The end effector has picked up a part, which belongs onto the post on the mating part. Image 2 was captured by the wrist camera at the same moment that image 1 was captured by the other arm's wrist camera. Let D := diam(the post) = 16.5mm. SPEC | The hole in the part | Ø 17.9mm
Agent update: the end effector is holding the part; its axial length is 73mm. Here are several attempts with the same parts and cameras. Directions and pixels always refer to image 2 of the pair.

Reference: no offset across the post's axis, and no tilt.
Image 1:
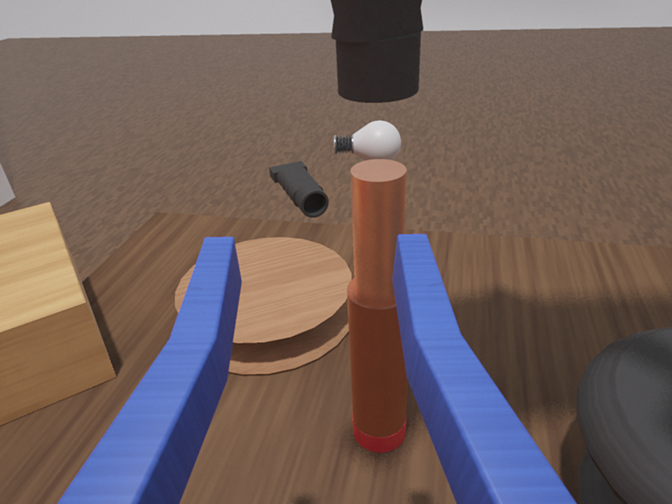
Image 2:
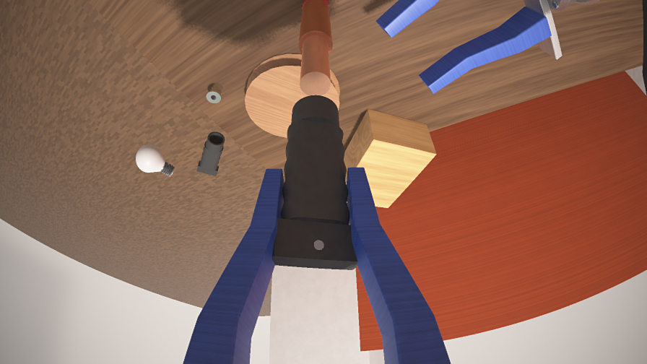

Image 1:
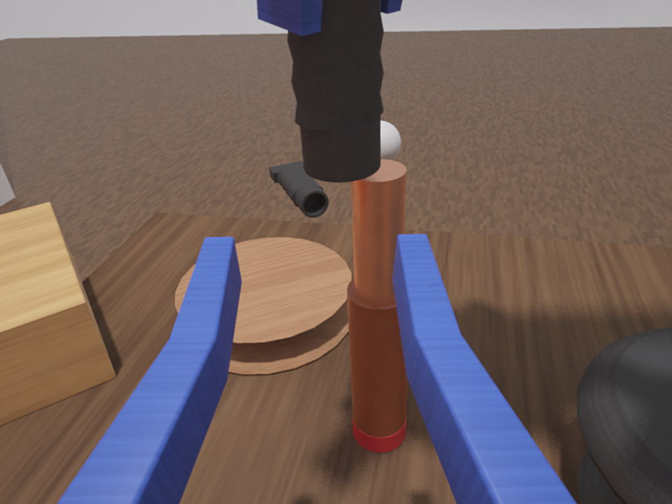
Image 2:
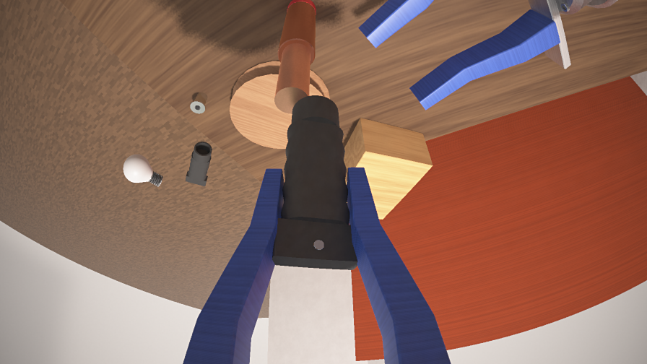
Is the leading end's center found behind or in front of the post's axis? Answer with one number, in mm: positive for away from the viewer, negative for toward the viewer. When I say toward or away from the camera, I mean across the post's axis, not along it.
4
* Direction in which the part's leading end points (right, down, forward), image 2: [-0.02, -0.82, 0.58]
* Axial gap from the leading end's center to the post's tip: 4 mm

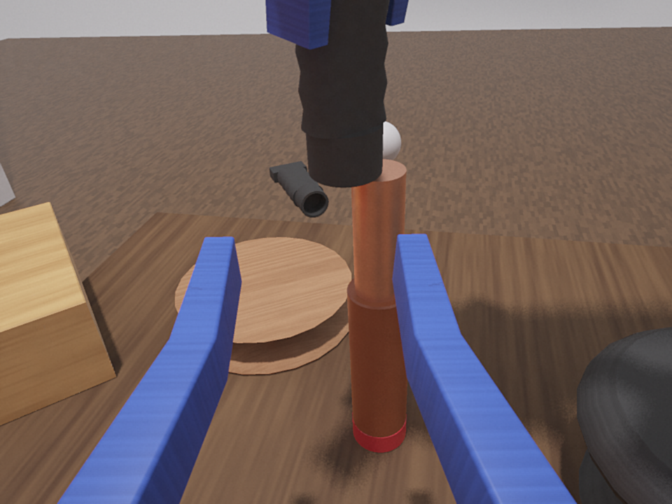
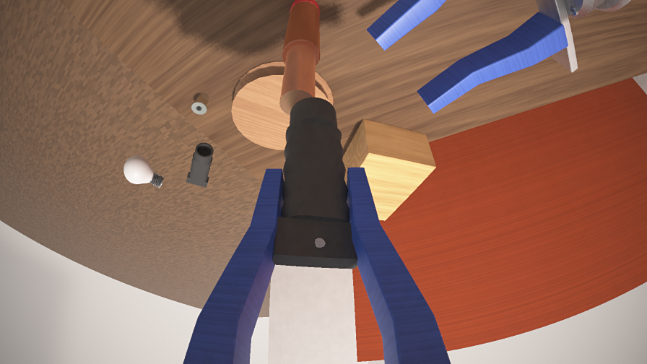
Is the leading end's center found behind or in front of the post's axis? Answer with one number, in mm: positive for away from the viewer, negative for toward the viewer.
6
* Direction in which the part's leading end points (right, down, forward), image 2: [-0.04, -0.80, 0.60]
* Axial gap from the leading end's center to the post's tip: 1 mm

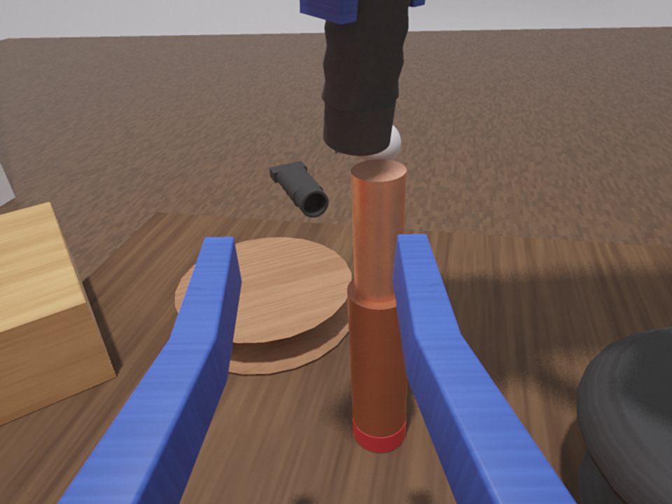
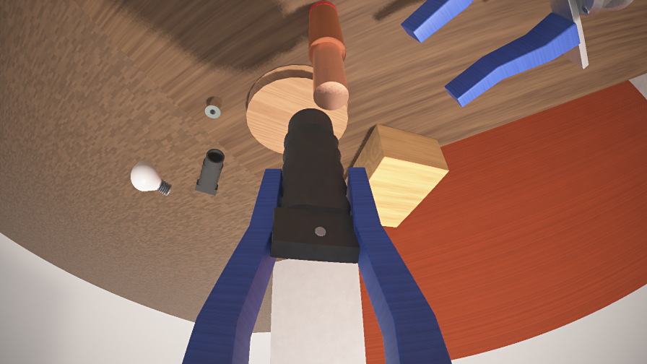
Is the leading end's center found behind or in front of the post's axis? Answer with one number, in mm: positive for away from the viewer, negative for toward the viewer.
16
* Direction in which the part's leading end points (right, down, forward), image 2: [-0.07, -0.67, 0.74]
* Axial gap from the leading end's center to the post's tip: 3 mm

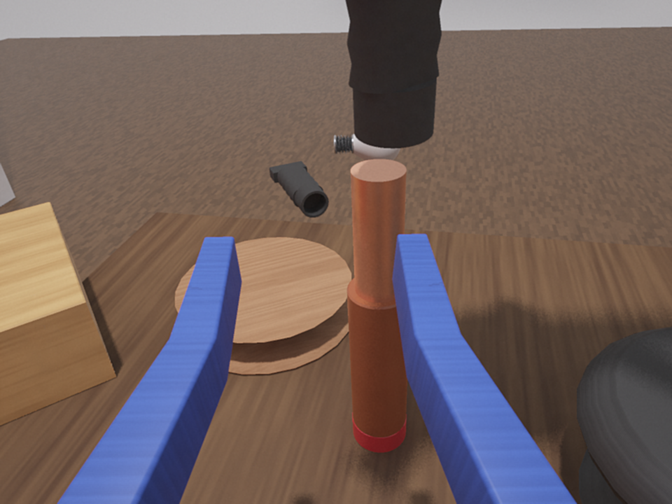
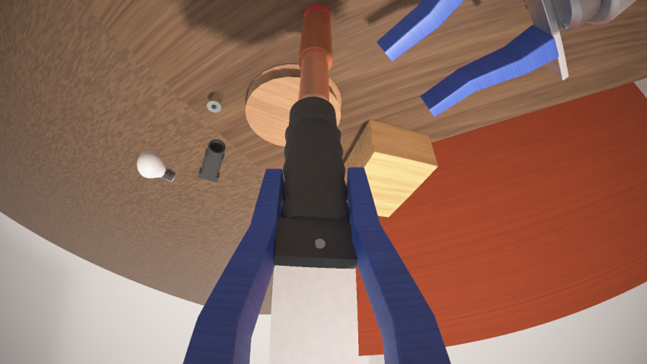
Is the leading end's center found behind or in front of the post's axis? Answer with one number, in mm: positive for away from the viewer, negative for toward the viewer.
-5
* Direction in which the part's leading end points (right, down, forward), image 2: [-0.04, -0.80, 0.59]
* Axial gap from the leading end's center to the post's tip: 12 mm

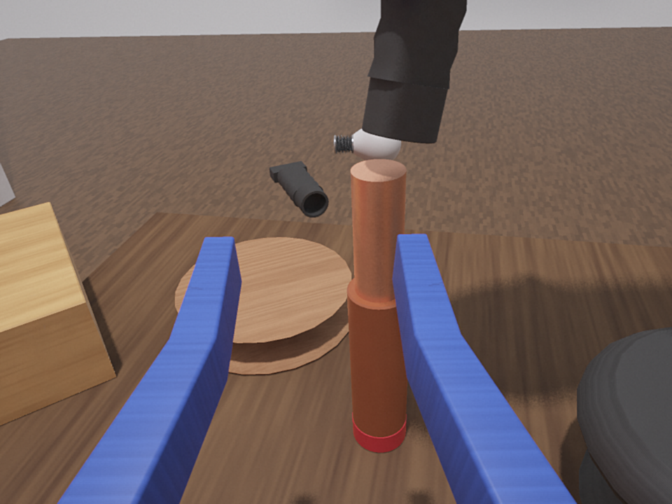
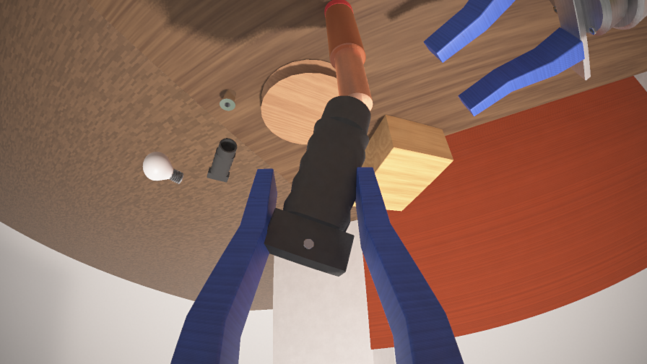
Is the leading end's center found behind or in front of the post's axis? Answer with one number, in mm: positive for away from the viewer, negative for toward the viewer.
-4
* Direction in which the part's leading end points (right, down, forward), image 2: [0.26, -0.80, 0.54]
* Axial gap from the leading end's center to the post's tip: 9 mm
